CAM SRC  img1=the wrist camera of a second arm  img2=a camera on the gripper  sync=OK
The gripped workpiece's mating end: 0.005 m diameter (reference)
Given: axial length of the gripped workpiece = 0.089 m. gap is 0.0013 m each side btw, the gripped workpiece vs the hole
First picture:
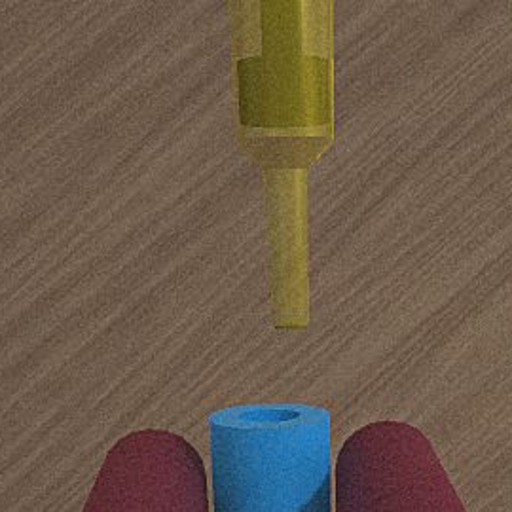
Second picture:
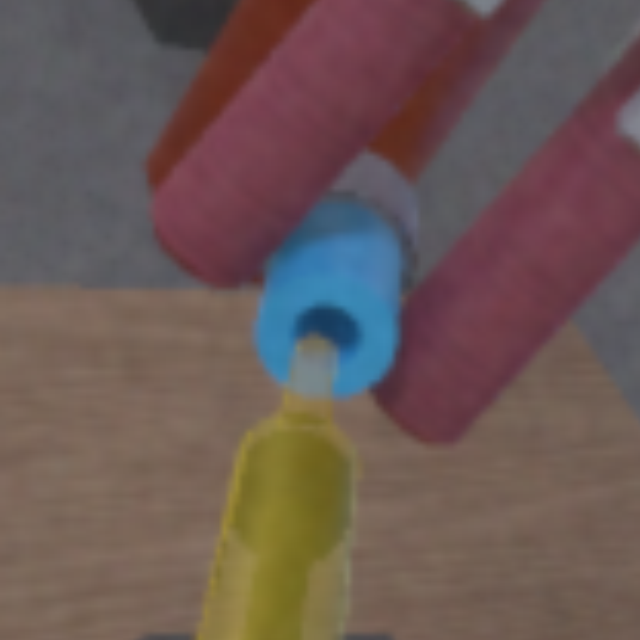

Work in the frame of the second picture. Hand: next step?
Shift the gripped workpiece 4.1 mm further from the camera. Then guide it straight in.
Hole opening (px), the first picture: [269, 415]
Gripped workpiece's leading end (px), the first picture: [290, 327]
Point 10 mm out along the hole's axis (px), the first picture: [266, 333]
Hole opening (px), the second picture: [325, 336]
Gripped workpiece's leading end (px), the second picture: [315, 353]
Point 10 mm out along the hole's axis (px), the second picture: [318, 385]
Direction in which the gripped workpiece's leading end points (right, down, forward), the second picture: [-0.01, -0.34, 0.94]
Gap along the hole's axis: 11.1 mm
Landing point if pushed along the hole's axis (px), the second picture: [323, 302]
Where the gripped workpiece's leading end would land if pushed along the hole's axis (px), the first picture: [292, 420]
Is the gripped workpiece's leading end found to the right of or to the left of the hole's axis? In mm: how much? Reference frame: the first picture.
Right, 2.9 mm
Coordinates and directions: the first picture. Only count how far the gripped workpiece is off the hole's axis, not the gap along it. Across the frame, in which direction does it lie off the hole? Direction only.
right
